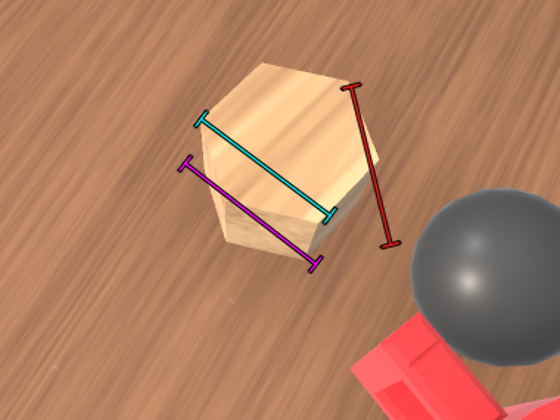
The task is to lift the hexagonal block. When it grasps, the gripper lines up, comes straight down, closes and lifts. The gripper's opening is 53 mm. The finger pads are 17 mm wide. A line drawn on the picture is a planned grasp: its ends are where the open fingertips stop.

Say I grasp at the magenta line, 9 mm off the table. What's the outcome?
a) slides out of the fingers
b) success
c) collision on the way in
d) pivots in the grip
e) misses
b
